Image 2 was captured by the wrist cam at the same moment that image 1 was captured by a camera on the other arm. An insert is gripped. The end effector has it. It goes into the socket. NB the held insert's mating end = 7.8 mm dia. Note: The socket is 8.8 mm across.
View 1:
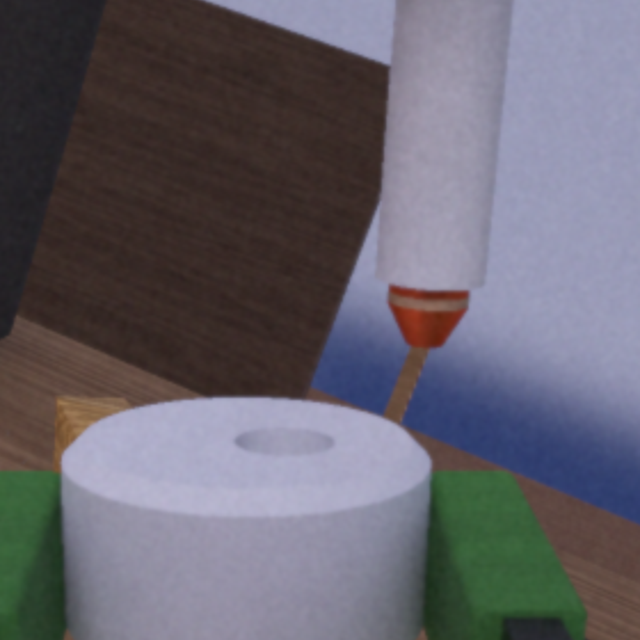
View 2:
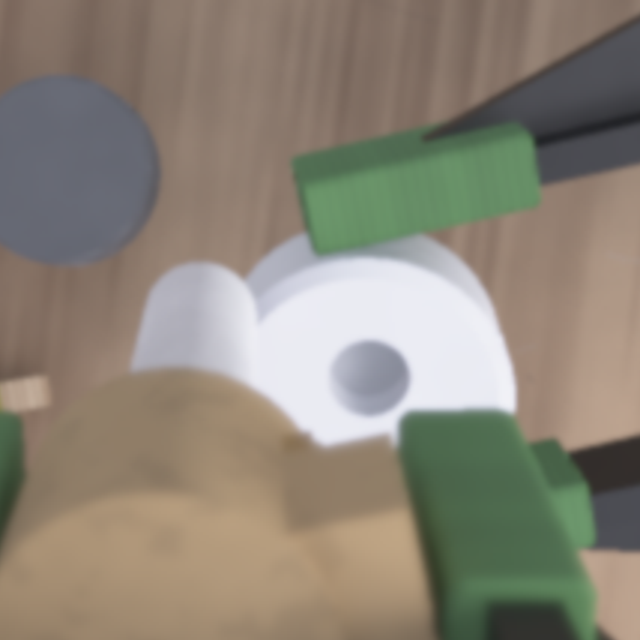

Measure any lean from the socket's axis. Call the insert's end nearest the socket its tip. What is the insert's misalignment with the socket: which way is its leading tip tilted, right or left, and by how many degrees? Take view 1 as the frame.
Left, 2.1 degrees

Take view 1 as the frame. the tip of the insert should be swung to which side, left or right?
right

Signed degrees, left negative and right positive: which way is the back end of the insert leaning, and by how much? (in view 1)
+2.1°

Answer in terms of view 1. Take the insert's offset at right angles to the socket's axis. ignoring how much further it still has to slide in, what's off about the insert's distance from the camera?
it's too far

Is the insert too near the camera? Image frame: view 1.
No

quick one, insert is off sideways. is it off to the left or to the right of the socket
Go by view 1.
to the right

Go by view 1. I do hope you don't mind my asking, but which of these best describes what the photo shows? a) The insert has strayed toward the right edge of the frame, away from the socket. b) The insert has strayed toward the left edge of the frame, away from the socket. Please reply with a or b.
a

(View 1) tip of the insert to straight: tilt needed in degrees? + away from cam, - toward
-2.7°

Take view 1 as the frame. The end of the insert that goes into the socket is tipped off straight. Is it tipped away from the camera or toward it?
away
